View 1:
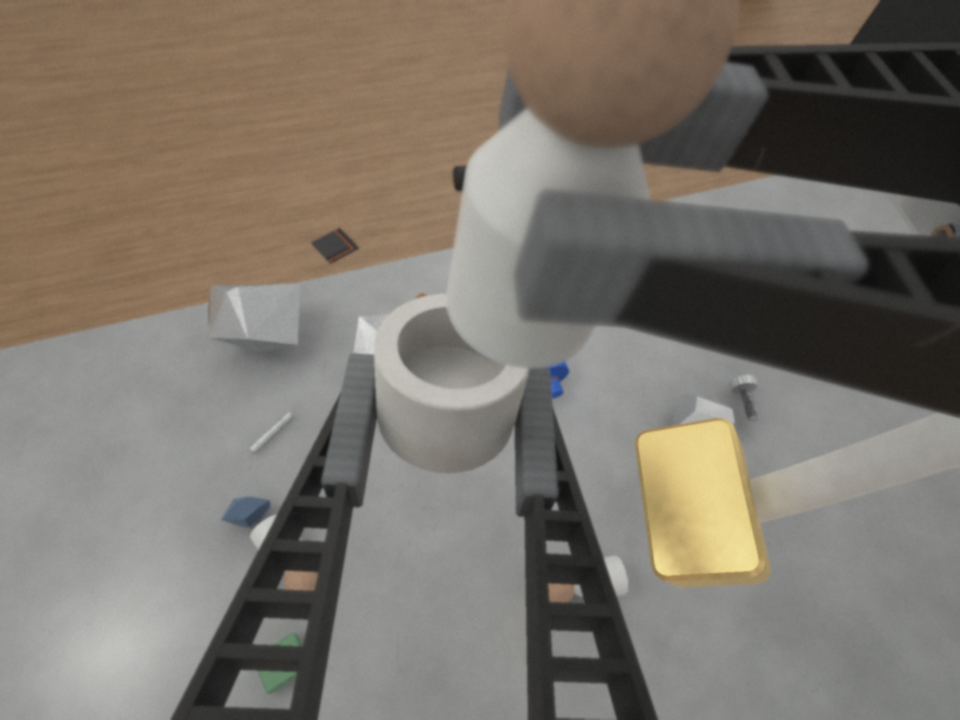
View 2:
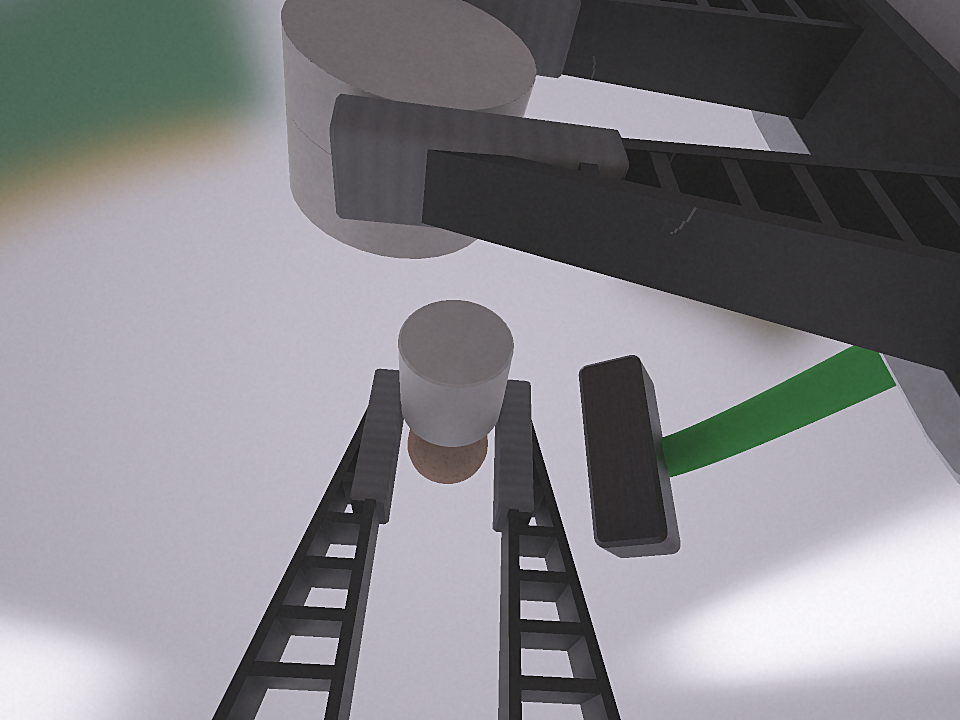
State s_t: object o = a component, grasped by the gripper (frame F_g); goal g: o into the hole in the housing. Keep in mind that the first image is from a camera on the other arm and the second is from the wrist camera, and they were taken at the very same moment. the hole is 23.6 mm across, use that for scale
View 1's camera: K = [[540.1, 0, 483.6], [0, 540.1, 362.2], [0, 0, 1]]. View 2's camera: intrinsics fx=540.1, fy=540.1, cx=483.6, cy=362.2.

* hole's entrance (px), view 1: (454, 345)
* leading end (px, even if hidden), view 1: (520, 307)
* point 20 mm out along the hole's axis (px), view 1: (462, 269)
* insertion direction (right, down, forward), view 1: [-0.12, 0.66, 0.74]
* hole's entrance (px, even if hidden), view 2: (395, 189)
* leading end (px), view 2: (456, 339)
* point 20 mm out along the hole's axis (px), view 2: (384, 274)
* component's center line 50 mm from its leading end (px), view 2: (446, 459)
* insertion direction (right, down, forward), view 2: [0.24, -0.57, -0.78]
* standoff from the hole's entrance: 26.1 mm
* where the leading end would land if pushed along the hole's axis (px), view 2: (488, 241)
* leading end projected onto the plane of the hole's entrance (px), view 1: (497, 408)

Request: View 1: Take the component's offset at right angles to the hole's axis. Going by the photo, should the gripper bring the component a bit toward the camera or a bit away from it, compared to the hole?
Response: A bit away from the camera, 14.5 mm.

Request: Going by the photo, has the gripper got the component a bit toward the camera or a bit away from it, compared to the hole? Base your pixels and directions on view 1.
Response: A bit toward the camera, 14.5 mm.

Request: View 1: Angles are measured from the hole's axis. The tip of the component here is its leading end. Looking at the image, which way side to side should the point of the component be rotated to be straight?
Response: Right

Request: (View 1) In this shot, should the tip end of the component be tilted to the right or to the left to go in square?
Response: It should be tilted to the right.

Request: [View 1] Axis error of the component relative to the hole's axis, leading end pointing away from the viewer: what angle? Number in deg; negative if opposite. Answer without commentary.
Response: 8

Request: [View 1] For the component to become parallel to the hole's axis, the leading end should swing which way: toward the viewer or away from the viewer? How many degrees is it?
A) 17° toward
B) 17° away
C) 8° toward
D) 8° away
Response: C

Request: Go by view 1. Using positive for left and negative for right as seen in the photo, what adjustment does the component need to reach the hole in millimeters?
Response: +10.5 mm

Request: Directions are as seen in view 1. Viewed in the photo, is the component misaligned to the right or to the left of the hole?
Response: Right

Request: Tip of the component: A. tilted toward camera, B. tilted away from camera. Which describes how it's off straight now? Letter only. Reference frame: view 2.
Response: B

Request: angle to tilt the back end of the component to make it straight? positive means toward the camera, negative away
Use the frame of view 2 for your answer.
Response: -2°
